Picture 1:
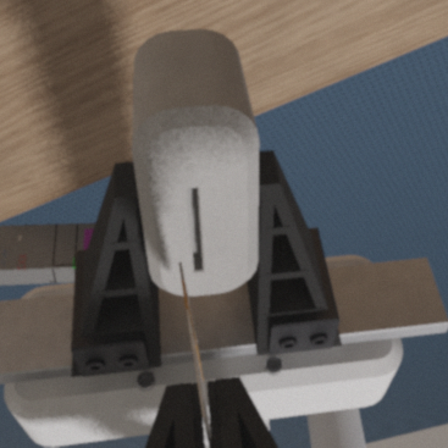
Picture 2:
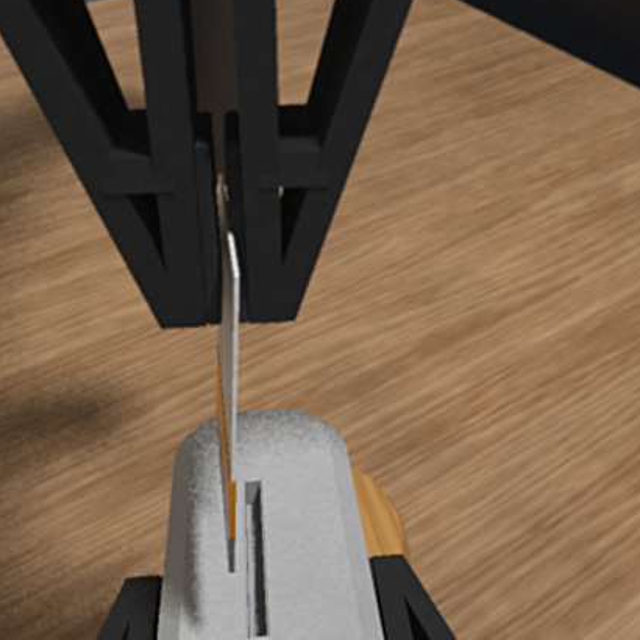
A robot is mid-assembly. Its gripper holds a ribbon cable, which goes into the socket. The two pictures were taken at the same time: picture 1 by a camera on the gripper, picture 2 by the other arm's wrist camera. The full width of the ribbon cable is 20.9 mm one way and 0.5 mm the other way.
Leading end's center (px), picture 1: (187, 300)
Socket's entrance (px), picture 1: (195, 232)
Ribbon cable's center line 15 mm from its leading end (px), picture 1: (199, 373)
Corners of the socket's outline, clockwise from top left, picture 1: (187, 189), (197, 188), (203, 270), (194, 271)
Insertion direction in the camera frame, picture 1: [-0.14, -0.62, 0.77]
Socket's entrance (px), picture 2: (254, 548)
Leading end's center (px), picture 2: (224, 489)
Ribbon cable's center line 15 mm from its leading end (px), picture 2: (225, 357)
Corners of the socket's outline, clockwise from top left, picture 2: (244, 479), (259, 478), (267, 633), (248, 635)
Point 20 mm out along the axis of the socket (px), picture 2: (245, 396)
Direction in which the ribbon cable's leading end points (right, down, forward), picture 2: [-0.07, 0.90, 0.44]
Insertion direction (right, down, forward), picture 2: [0.00, 0.89, 0.45]
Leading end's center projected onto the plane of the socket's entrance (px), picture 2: (231, 582)
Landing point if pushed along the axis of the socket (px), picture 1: (184, 249)
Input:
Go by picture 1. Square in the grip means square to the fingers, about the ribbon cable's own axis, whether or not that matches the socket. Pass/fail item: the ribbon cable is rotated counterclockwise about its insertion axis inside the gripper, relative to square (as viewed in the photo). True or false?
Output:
True
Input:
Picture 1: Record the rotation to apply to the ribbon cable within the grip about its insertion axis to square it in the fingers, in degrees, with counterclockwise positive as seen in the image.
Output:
-4°
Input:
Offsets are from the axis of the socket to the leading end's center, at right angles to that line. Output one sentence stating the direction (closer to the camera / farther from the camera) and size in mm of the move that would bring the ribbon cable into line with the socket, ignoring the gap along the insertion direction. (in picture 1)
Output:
Move it 4.5 mm closer to the camera.
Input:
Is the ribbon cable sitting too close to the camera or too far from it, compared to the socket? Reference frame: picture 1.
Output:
Too far
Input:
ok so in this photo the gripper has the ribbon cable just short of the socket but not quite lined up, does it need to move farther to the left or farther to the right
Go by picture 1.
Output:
farther to the right
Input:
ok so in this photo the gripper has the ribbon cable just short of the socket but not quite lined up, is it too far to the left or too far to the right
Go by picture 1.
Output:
too far to the left
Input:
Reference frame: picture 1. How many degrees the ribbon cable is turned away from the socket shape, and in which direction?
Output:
4° counterclockwise
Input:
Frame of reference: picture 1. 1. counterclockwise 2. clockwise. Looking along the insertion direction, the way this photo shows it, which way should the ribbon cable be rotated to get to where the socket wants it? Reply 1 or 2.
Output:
2
